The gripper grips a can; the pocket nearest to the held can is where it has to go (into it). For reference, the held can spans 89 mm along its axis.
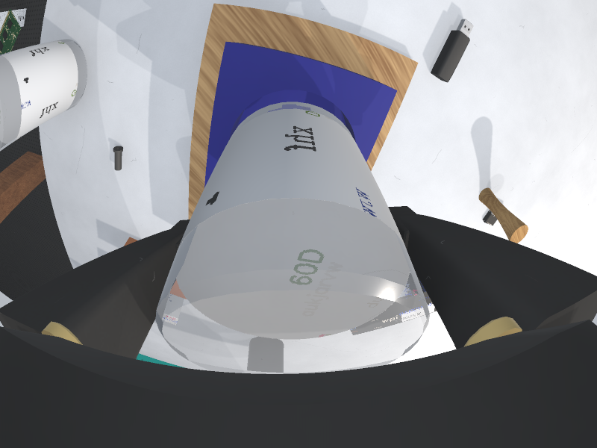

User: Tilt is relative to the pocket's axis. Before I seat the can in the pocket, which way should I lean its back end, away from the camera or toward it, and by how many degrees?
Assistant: Toward the camera, by 2 degrees.
